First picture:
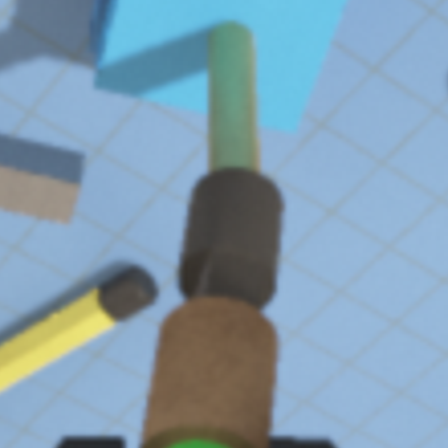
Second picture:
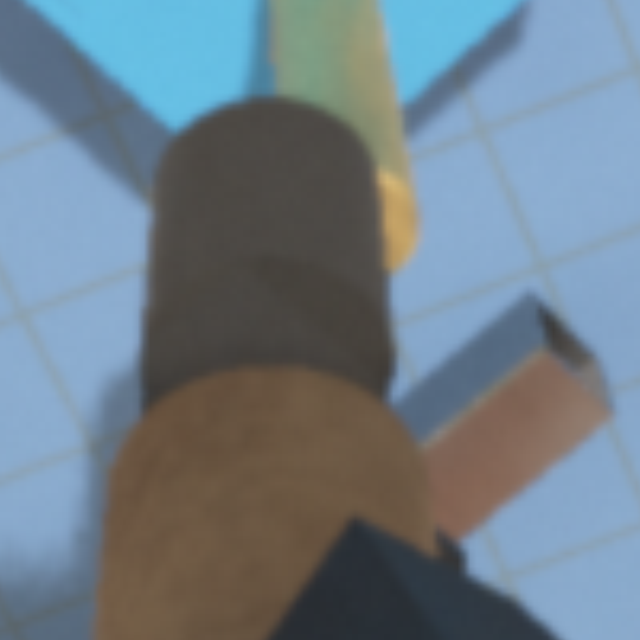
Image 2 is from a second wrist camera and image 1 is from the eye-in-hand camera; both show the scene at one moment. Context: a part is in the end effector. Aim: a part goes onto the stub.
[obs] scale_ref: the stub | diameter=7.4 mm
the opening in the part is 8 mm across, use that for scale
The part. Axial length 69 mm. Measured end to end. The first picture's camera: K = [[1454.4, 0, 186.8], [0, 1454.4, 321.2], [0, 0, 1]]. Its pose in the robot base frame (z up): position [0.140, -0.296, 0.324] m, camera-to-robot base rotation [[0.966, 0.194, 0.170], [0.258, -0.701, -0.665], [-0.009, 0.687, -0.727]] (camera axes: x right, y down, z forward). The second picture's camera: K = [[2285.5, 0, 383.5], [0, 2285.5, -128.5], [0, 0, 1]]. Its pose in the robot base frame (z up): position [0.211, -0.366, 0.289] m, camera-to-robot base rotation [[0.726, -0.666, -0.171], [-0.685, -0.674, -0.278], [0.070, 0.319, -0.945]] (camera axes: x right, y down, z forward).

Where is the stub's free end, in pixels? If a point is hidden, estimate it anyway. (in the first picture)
[235, 231]

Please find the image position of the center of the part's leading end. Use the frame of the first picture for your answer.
[237, 202]

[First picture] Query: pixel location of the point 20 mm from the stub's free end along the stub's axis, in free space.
[237, 338]

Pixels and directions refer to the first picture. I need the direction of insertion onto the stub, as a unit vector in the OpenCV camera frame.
[0.01, -0.69, 0.73]

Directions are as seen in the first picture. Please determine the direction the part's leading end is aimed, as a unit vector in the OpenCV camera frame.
[0.11, -0.71, 0.70]

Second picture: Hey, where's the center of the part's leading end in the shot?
[266, 191]

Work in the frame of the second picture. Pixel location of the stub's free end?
[353, 232]

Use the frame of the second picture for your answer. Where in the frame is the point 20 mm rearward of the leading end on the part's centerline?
[268, 434]

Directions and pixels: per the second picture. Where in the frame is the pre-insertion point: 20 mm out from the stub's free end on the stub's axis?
[378, 438]

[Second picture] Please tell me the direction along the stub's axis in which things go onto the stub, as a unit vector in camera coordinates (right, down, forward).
[-0.07, -0.32, 0.95]

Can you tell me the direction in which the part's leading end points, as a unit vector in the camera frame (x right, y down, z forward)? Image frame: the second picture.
[-0.05, -0.42, 0.91]

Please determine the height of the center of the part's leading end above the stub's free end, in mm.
0.8

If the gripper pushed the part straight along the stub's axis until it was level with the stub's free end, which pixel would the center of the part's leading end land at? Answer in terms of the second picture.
[266, 185]

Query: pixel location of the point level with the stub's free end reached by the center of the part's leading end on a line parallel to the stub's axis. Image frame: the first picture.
[236, 198]

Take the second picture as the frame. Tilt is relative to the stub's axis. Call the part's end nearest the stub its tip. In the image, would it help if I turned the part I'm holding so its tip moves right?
No

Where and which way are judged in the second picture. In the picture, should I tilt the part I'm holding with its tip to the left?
Yes

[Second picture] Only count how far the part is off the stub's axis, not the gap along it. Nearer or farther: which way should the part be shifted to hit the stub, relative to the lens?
Farther

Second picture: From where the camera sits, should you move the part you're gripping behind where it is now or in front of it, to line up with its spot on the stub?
Behind

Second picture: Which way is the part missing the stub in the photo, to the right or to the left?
It's missing it to the left.

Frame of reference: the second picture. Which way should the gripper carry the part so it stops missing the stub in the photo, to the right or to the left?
It should carry it to the right.

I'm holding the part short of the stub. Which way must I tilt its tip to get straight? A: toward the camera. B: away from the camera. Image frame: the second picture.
B

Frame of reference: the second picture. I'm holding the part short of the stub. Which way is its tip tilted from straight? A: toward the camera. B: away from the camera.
A
